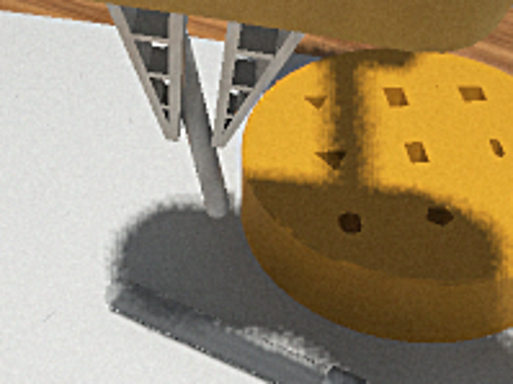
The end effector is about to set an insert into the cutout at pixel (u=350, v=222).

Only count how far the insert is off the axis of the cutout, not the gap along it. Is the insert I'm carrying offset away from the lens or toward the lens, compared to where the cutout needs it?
It's offset toward the lens.

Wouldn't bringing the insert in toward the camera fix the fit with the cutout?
No

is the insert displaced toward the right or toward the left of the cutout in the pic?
toward the left

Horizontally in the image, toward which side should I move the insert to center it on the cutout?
The right.

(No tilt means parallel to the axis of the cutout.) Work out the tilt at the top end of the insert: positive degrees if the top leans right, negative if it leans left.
-10°

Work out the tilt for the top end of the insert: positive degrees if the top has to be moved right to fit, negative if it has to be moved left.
+10°

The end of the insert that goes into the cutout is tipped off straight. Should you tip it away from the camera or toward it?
toward

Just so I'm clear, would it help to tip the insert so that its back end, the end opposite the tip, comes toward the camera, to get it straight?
No

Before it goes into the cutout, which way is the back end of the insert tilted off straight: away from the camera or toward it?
The back end is tilted 2° toward the camera.
